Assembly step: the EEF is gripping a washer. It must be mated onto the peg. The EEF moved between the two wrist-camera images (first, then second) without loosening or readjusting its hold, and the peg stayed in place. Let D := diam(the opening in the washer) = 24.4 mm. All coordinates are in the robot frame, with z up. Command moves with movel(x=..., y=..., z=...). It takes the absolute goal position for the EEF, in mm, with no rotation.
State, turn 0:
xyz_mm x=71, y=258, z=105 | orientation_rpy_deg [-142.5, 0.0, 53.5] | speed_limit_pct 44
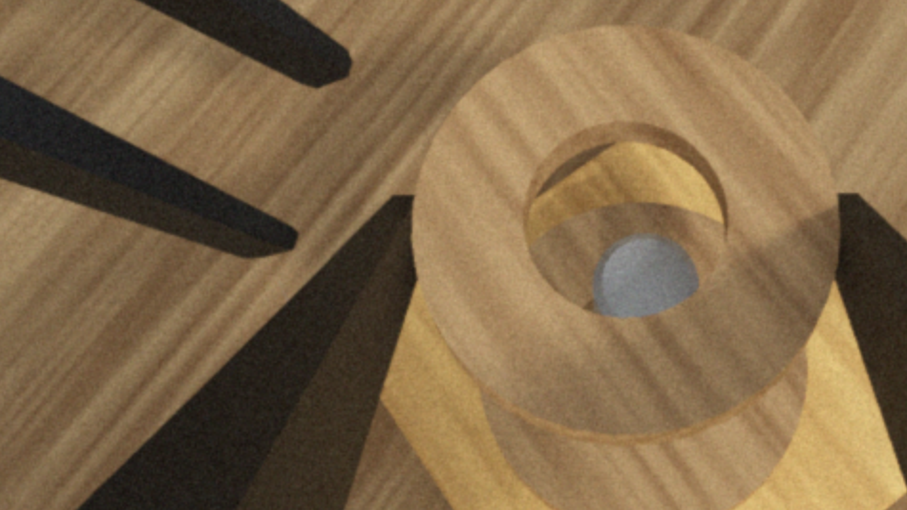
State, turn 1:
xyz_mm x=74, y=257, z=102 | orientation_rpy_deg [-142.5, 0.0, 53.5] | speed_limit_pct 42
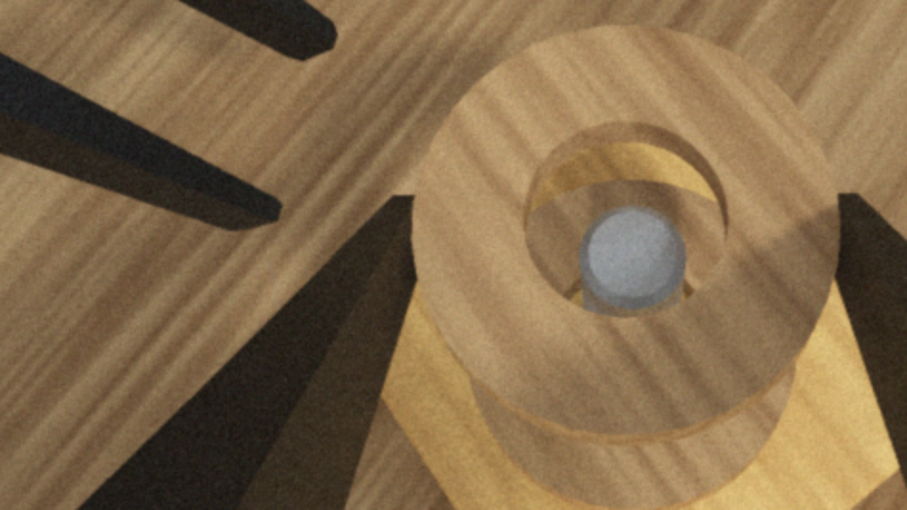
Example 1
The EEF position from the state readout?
x=74, y=257, z=102
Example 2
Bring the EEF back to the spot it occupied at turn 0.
movel(x=71, y=258, z=105)
